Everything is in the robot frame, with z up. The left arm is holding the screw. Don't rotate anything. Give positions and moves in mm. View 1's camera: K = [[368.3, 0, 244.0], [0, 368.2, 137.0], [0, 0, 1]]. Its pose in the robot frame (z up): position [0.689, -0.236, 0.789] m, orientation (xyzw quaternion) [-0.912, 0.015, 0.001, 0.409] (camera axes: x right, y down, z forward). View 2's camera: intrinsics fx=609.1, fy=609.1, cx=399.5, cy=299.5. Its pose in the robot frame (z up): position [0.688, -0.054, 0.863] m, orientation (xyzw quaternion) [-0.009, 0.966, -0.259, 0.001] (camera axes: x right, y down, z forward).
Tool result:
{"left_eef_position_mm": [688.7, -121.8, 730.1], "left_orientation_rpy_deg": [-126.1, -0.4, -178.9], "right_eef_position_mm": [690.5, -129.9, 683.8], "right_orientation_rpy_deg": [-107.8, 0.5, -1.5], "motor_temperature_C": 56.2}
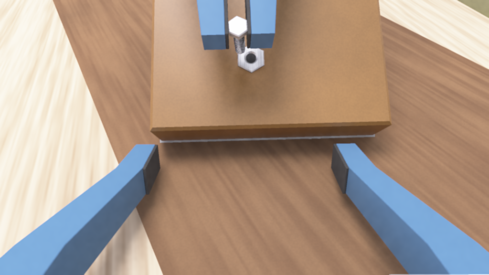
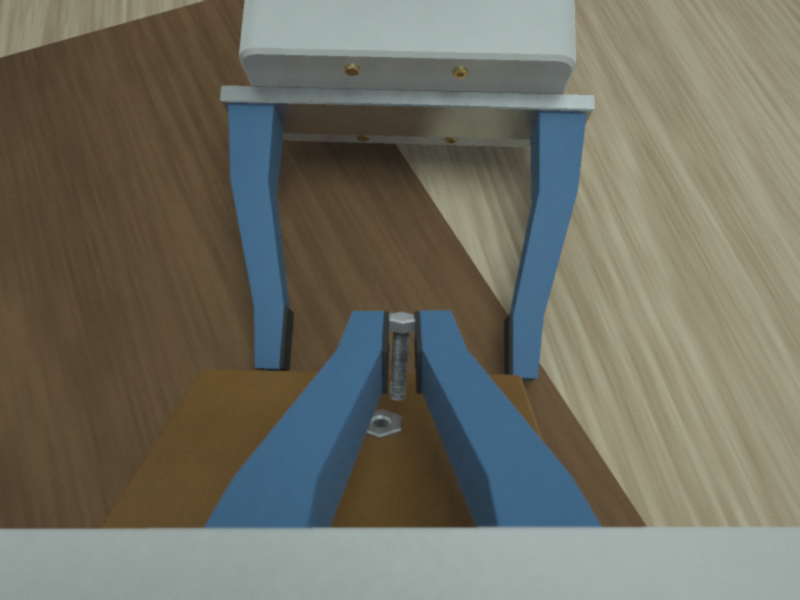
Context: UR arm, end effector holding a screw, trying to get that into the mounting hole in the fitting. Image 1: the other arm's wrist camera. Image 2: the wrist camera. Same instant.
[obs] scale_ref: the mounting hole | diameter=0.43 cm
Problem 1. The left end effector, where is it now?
[688.7, -121.8, 730.1]
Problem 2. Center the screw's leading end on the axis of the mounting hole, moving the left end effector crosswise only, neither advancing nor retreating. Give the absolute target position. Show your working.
Now at [688.7, -121.8, 730.1]
Move by [4.2, -0.2, -0.2]
x: 688.7 + 4.2 = 692.9
y: -121.8 - 0.2 = -122.0
z: 730.1 - 0.2 = 729.9
Answer: [692.9, -122.0, 729.9]
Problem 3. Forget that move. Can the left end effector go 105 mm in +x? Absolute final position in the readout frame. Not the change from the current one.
[793.7, -121.8, 730.1]
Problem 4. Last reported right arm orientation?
[-107.8, 0.5, -1.5]
